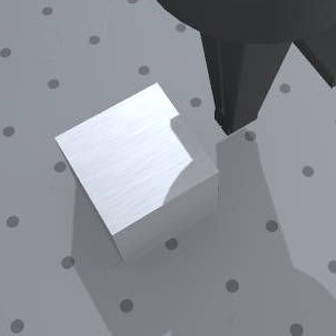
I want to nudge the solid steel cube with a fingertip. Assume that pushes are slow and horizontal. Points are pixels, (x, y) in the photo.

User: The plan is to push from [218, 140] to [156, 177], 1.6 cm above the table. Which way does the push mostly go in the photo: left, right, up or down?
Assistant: left

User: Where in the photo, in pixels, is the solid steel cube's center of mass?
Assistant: [141, 176]

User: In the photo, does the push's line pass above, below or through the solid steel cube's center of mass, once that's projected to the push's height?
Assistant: Through it

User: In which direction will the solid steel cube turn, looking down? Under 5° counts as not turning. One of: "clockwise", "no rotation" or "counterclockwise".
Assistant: no rotation
